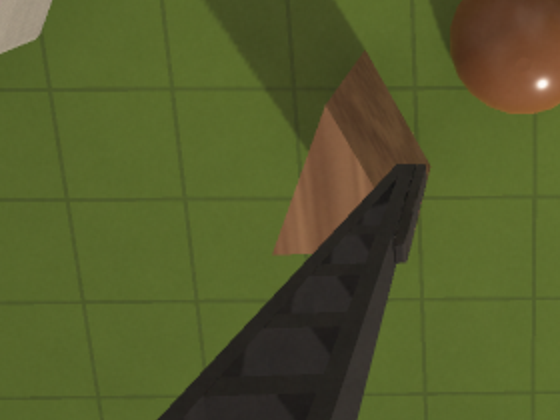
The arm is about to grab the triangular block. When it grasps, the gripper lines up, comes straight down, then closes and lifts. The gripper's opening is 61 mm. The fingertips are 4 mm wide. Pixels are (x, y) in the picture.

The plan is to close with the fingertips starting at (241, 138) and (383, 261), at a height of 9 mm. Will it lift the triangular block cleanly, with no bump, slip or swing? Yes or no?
No
